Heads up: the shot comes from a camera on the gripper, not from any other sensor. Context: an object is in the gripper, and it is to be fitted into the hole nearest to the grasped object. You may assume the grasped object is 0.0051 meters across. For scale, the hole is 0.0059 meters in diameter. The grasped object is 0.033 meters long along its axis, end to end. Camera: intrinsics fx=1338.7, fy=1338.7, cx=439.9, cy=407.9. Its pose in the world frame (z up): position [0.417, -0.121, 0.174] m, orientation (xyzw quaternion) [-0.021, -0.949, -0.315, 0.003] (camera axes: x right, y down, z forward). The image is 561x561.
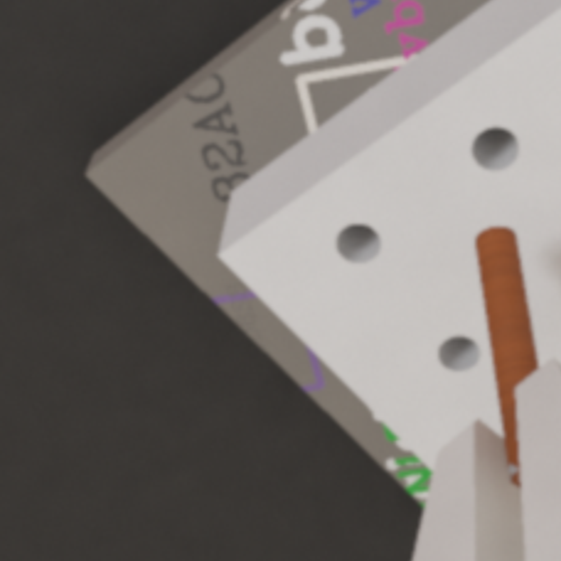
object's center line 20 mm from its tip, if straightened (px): x=505, y=332
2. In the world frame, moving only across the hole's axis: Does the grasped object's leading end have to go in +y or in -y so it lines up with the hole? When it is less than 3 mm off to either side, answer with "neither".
-y
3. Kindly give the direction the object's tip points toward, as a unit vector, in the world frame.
[0.07, -0.36, -0.93]
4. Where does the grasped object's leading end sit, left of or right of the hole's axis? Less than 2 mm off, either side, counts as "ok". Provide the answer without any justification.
ok
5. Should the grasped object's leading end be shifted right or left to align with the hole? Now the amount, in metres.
right, 0.001 m
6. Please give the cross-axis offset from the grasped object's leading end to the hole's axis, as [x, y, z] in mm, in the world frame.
[-0.6, -6.8, 0.0]
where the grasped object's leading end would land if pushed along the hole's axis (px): x=491, y=199
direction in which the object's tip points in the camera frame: [-0.10, -0.84, 0.53]
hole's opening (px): x=495, y=149
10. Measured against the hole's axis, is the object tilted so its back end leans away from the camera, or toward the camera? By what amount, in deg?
away, 21 degrees
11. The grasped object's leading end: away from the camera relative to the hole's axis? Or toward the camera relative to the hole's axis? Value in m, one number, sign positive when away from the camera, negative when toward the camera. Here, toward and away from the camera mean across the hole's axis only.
0.007
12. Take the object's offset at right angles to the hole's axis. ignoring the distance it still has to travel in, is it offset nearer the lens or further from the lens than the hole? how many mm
further from the lens, 7 mm
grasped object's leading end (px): x=495, y=239
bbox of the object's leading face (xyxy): [474, 225, 517, 253]
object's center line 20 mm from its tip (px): x=518, y=379
